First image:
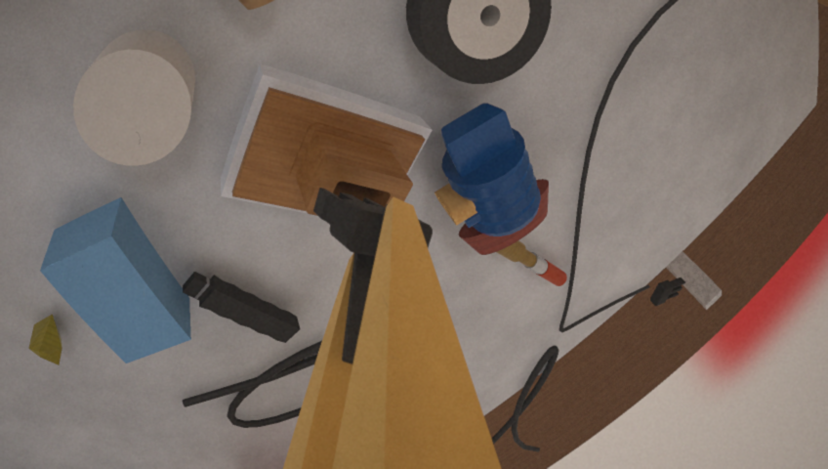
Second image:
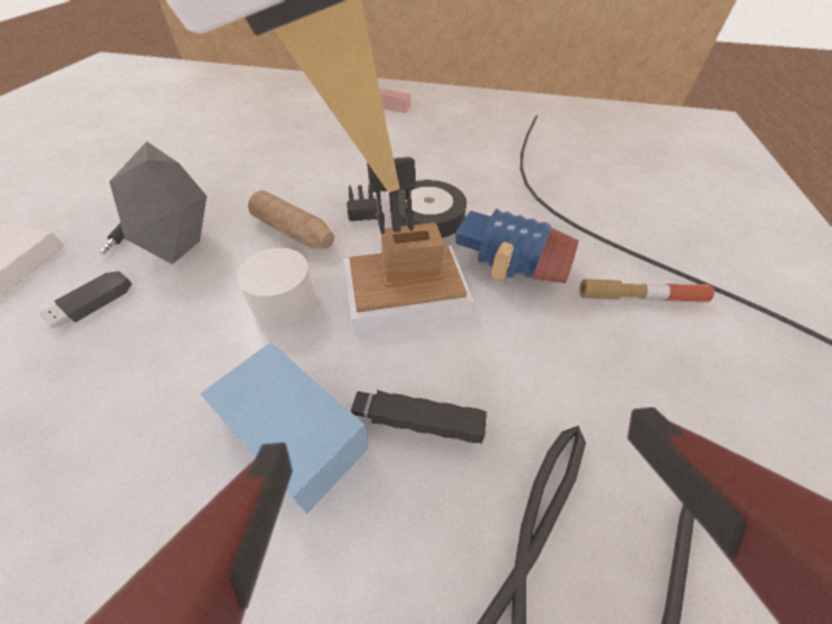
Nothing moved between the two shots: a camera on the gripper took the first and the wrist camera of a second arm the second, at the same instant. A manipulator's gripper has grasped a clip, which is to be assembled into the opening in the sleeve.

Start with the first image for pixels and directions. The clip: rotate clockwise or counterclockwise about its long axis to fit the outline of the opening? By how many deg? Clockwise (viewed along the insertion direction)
0°

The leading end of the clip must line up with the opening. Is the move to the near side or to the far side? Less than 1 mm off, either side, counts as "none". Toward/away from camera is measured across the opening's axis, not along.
far side

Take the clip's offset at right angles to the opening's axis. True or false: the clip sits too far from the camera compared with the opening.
False

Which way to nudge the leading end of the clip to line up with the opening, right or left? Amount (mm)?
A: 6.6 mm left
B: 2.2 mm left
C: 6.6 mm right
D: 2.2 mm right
C

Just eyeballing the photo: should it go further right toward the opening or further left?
It should go further right.

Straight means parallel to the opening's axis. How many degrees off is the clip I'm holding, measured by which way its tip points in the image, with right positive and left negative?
-14°

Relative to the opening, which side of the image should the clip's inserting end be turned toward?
Right

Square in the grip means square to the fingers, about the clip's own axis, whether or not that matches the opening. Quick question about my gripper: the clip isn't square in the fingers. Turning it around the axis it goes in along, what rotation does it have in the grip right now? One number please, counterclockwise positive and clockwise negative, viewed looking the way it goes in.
-3°

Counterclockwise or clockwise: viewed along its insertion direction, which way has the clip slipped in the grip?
It has slipped clockwise in the grip.

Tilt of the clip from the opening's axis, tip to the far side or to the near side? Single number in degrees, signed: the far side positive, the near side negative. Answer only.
15
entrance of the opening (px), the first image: (360, 197)
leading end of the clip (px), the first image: (341, 204)
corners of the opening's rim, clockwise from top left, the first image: (338, 180), (392, 193), (381, 213), (328, 201)
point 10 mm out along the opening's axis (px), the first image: (369, 214)
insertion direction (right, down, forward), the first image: [-0.36, -0.61, 0.71]
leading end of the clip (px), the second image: (396, 230)
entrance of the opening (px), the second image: (411, 236)
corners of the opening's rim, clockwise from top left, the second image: (392, 234), (427, 230), (431, 239), (394, 244)
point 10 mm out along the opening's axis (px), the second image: (411, 222)
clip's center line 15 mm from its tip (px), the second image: (394, 202)
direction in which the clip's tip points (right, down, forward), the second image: [0.05, 0.87, 0.50]
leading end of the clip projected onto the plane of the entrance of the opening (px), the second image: (396, 239)
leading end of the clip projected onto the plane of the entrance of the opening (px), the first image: (337, 194)

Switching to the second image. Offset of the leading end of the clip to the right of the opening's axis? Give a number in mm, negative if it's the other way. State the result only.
-8.2

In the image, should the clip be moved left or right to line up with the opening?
Right
